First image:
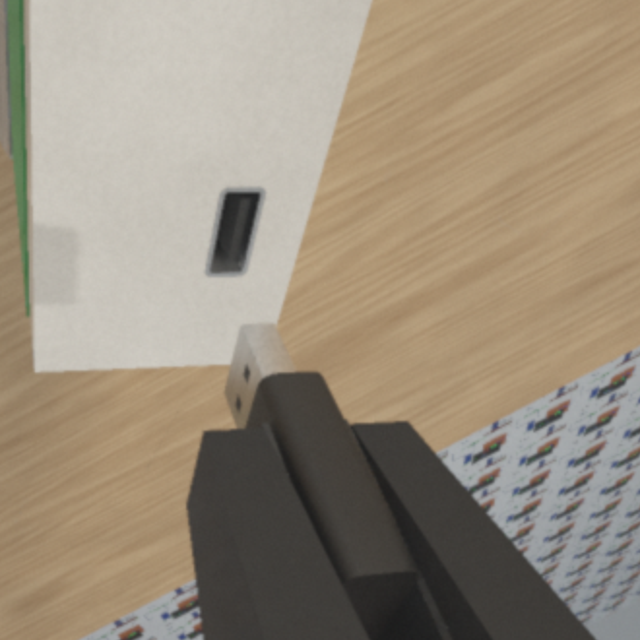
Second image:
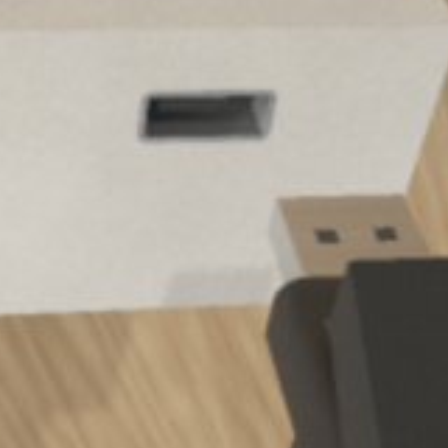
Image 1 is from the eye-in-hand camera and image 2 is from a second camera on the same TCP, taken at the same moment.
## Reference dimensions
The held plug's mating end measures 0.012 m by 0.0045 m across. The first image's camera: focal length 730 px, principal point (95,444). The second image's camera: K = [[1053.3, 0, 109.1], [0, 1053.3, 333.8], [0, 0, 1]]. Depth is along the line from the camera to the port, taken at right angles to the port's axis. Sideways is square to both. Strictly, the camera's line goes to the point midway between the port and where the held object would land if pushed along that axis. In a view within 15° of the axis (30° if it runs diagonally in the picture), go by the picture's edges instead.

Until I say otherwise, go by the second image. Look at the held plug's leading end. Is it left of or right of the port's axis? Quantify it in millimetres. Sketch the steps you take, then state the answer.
Tip at (334,212), port at (206,116)
Gap along the axis ≈ 15.0 mm
Pushed straight in, it lands at (296,115)
Its miss has a component of 85.3 px right
Scale that way ≈ 10.14 px/mm
Offset = 85.3 / 10.14 = 8.4 mm
Answer: Right, 8.4 mm
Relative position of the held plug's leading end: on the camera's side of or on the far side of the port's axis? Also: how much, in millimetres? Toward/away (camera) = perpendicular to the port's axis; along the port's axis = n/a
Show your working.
The second image: tip at (334,212), port at (206,116)
The first image: tip at (247,358), port at (234,234)
Let g be the gap along the axis, d the offset away from the second image's camera, and s the offset to the right in the second image
s ≈ 8.4 mm
In the second image it looks 11.8 mm out along the axis: 0.61 g + 0.79 d - 0.05 s = 11.8
In the first image it looks -4.8 mm across the axis (right is positive): -0.99 d - 0.12 s = -4.8
Solving: g = 15.1 mm, d = 3.8 mm
Answer: Far side, 3.8 mm
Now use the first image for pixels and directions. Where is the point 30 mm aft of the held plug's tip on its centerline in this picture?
(325,547)
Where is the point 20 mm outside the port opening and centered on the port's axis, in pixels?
(275,326)
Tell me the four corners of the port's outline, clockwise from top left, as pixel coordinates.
(224,191), (261,191), (242,272), (208,273)
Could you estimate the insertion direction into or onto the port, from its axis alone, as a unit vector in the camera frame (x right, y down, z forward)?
[-0.12, -0.74, 0.67]
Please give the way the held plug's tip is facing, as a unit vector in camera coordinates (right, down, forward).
[-0.13, -0.74, 0.66]
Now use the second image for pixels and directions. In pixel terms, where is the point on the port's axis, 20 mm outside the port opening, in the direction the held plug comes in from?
(246,253)
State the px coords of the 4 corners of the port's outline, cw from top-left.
(147,96), (271,94), (263,135), (143,138)
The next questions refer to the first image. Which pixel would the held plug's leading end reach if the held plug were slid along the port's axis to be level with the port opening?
(221,290)
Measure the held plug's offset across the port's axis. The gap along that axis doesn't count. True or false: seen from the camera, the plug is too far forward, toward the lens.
False
